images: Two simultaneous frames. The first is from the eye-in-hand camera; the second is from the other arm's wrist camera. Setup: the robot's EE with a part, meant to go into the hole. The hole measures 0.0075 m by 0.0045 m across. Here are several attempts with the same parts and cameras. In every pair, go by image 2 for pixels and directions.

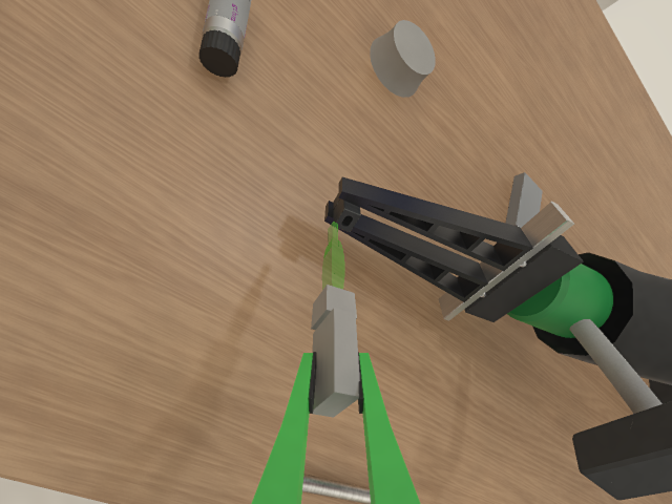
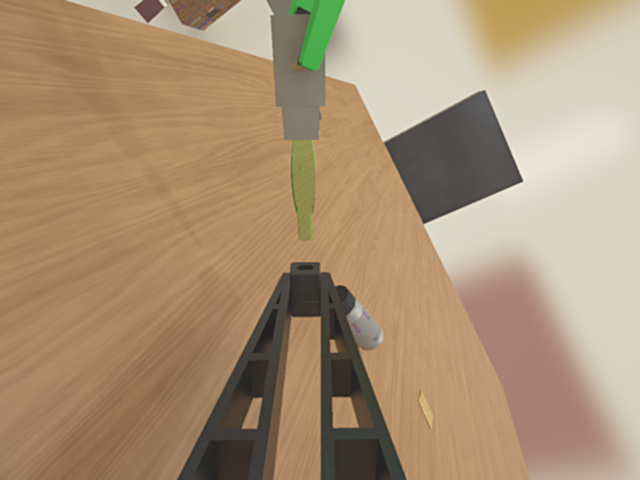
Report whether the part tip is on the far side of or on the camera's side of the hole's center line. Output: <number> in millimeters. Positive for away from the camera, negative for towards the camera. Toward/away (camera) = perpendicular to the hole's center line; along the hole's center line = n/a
8.6
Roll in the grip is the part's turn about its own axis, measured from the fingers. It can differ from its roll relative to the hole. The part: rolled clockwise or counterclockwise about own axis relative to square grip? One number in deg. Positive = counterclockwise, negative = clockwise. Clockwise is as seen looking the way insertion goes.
-26
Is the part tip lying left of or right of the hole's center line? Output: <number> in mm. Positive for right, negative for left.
0.7
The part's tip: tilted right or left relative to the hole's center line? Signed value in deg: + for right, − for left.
0
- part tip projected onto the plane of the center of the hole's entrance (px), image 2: [306, 257]
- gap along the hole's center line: 9.7 mm

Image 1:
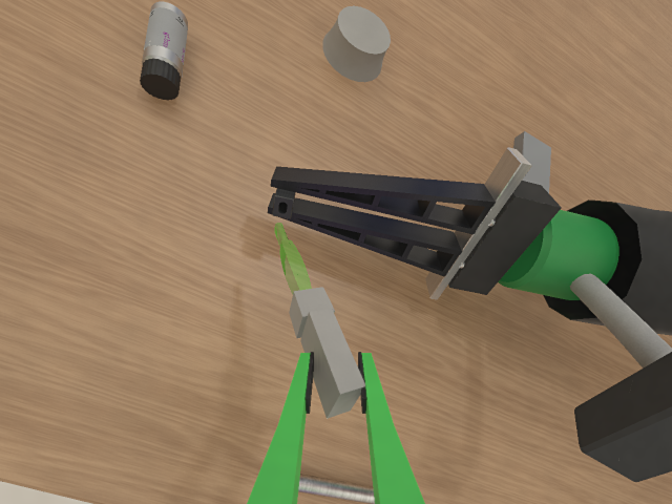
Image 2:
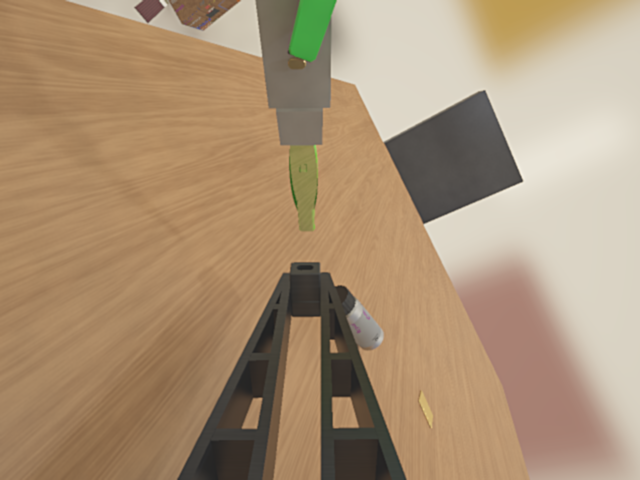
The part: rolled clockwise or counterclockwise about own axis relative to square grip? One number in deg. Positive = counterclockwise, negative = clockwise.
-14
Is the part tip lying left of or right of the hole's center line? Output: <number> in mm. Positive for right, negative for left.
1.3
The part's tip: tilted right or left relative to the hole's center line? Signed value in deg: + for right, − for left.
1
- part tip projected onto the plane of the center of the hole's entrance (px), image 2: [308, 267]
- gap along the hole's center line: 18.9 mm
